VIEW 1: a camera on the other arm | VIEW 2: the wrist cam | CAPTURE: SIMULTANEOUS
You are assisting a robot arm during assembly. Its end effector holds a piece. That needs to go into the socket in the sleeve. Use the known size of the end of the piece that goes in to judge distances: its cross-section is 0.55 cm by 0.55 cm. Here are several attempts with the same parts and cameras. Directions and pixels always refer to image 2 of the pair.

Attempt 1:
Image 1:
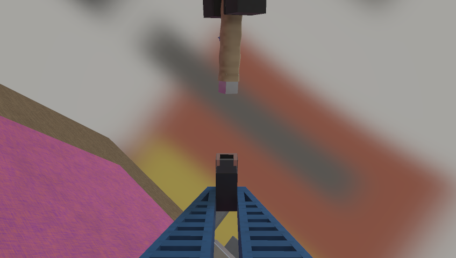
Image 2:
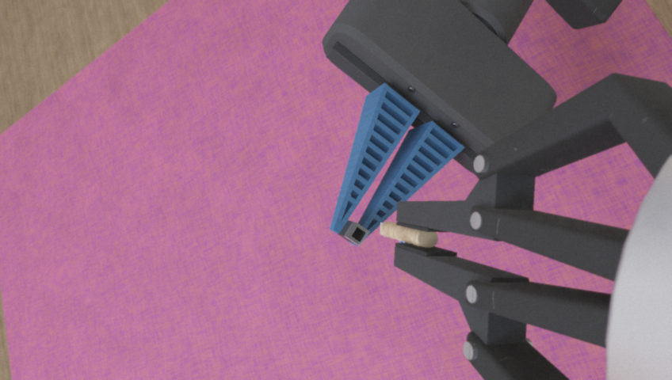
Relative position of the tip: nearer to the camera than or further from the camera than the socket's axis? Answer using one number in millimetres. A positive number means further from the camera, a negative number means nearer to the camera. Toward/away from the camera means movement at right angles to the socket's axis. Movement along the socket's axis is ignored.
1.7
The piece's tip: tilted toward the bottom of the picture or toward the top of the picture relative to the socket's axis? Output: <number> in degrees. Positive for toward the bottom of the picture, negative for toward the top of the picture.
0
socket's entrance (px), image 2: (358, 234)
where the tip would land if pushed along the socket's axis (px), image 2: (364, 223)
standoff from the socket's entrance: 28.7 mm

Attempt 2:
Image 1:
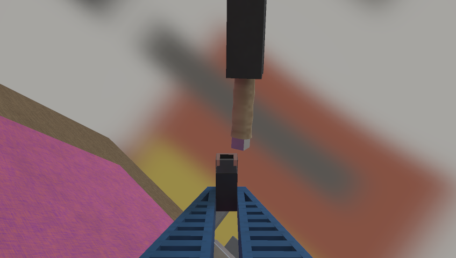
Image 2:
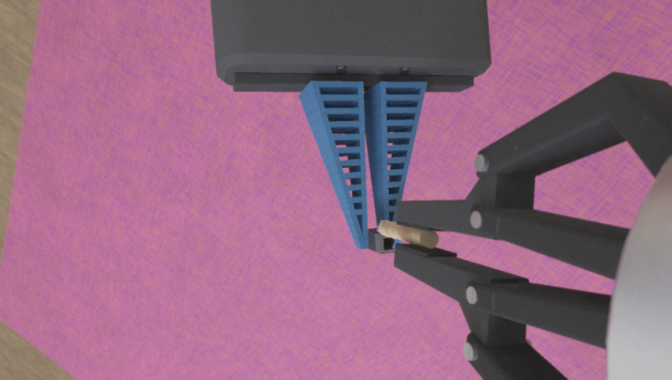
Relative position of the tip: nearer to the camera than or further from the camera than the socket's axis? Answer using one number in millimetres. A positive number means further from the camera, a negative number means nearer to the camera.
-8.7
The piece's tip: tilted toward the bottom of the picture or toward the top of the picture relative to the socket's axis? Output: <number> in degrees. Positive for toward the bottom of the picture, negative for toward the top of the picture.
1
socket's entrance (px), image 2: (389, 243)
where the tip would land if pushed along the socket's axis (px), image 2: (377, 226)
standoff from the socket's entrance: 6.8 mm

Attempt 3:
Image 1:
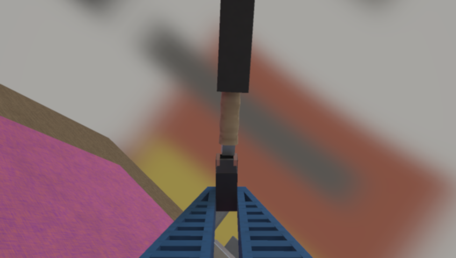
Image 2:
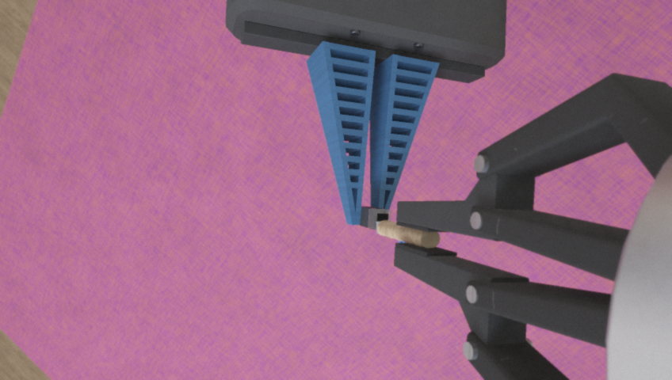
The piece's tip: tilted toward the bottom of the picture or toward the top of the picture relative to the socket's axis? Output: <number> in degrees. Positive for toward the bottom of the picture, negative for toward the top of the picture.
1
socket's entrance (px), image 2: (382, 219)
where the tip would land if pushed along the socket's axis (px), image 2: (381, 226)
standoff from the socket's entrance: 0.3 mm

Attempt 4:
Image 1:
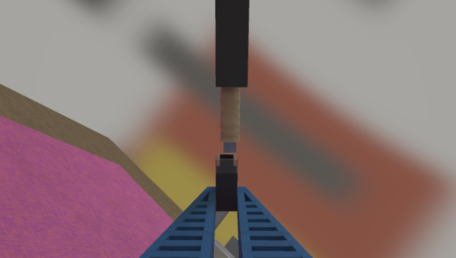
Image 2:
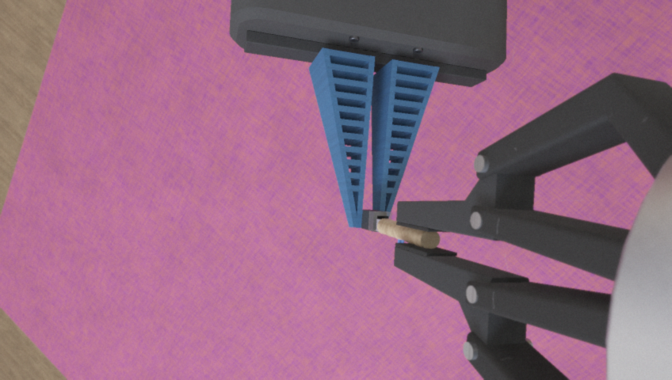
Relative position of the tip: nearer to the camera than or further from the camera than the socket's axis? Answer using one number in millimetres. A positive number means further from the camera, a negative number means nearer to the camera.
-1.0
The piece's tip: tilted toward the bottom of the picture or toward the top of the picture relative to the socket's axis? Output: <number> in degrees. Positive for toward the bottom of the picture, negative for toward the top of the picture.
-1
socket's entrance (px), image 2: (382, 222)
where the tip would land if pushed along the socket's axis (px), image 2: (380, 224)
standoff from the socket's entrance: 2.1 mm

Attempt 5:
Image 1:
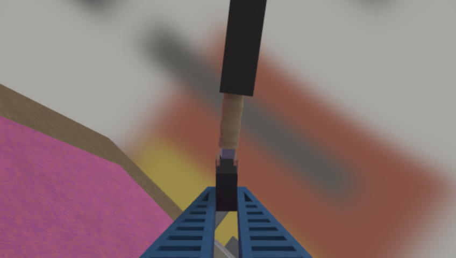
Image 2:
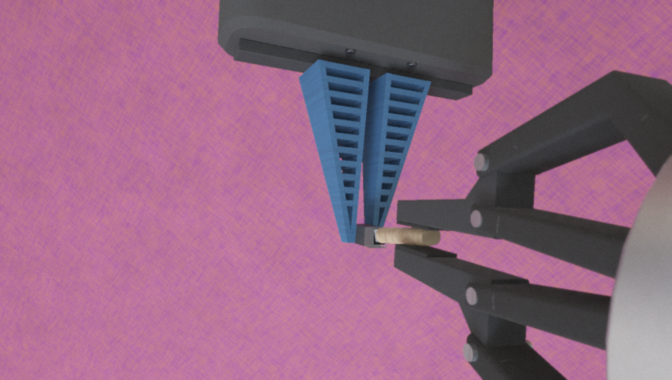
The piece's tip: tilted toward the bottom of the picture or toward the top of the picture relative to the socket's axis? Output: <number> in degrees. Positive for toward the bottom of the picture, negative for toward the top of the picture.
5
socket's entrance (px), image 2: (379, 238)
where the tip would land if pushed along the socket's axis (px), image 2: (379, 234)
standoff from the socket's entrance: 0.7 mm

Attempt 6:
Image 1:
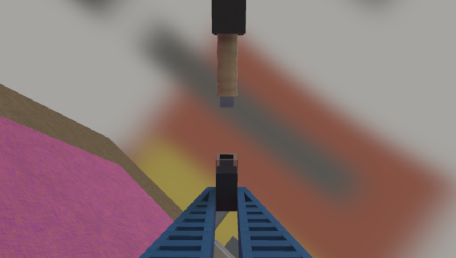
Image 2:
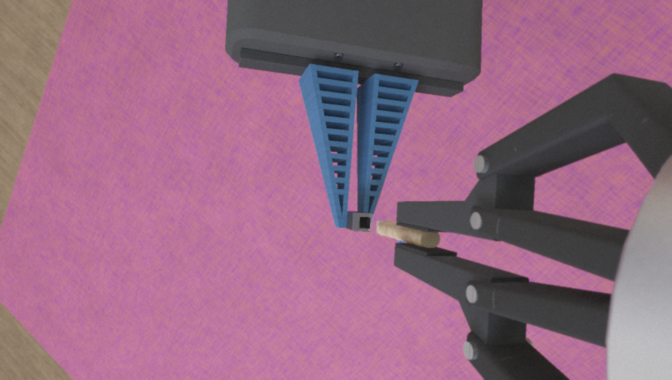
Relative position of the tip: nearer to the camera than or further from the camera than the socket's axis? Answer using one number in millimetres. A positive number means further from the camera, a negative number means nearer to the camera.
0.0
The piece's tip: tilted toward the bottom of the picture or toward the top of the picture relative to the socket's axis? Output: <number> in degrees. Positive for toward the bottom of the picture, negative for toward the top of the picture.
0
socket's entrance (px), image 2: (364, 222)
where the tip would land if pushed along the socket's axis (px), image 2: (364, 222)
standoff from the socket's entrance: 22.0 mm
